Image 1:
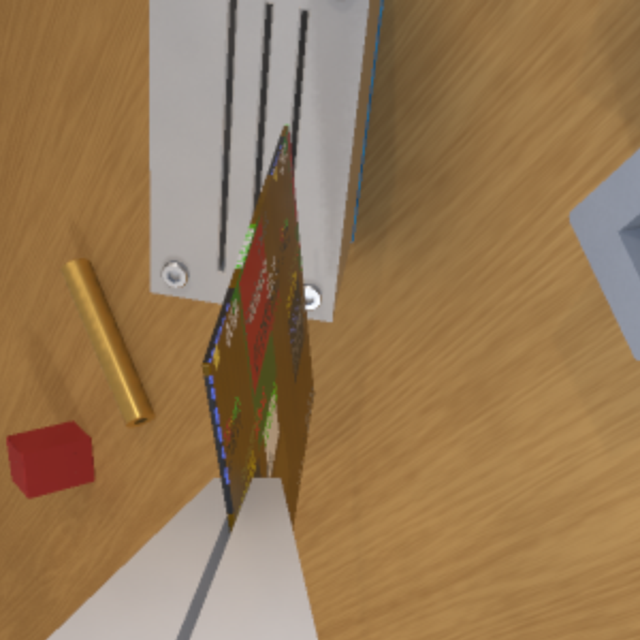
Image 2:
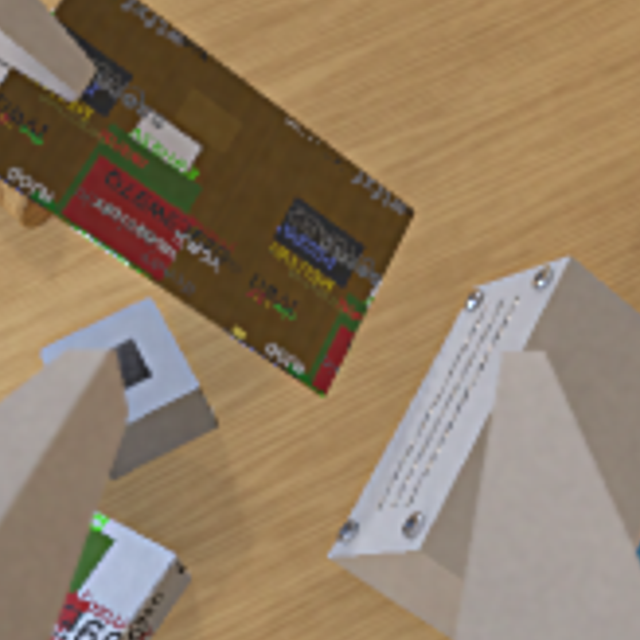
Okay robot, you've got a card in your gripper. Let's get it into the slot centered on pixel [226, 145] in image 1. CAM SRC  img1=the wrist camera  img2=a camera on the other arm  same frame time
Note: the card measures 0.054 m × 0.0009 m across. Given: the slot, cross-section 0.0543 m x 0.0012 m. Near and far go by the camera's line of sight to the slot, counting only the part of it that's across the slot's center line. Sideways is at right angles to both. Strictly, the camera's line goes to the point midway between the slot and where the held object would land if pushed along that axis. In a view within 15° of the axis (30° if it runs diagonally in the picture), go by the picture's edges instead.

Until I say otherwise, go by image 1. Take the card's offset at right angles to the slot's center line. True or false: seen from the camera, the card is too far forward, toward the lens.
False
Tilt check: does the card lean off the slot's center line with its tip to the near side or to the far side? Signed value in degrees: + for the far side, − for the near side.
+1.3
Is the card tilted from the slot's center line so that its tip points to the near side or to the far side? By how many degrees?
Far side, 1.3°
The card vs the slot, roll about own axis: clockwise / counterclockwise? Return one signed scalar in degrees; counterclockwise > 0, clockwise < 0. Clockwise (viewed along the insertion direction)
+10.1
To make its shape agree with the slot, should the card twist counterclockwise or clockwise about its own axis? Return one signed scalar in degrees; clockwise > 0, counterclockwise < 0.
+10.1
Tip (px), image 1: [300, 270]
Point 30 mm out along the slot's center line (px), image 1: [193, 200]
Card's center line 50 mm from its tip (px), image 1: [270, 406]
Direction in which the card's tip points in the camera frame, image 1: [-0.03, -0.60, 0.80]
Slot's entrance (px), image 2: [464, 396]
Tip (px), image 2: [371, 300]
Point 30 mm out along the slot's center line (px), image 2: [355, 314]
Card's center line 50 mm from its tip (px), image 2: [179, 161]
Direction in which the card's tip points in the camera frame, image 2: [0.73, 0.55, 0.42]
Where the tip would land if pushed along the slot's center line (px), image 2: [447, 358]
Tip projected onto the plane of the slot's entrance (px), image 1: [314, 225]
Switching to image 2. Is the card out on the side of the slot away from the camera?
Yes
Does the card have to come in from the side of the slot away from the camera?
Yes
